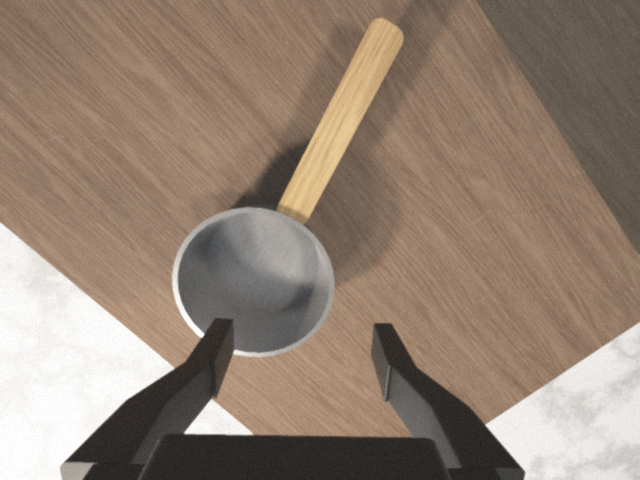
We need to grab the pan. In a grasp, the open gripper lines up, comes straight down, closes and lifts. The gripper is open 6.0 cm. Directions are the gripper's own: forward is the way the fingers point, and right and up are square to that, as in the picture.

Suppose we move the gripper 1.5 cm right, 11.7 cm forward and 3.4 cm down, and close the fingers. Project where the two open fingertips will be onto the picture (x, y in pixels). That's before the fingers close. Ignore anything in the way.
(286, 293) and (361, 295)

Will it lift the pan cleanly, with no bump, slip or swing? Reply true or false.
false
